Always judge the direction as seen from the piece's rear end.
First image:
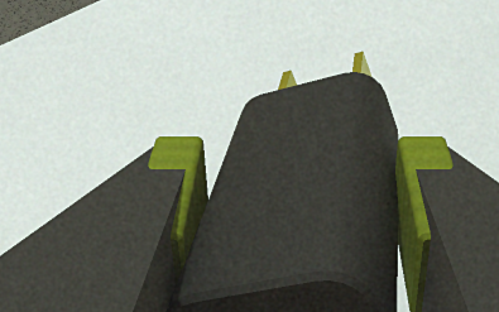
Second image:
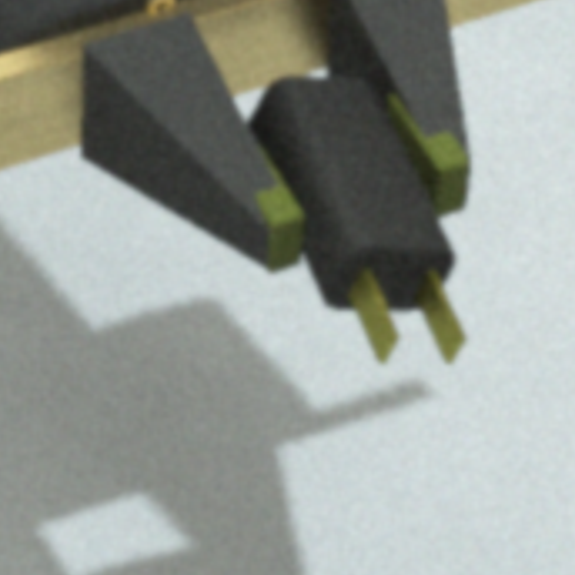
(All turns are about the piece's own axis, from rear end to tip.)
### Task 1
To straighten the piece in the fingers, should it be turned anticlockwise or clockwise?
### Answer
clockwise

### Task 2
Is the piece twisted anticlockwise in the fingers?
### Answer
yes

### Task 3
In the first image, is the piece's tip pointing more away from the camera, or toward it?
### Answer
away
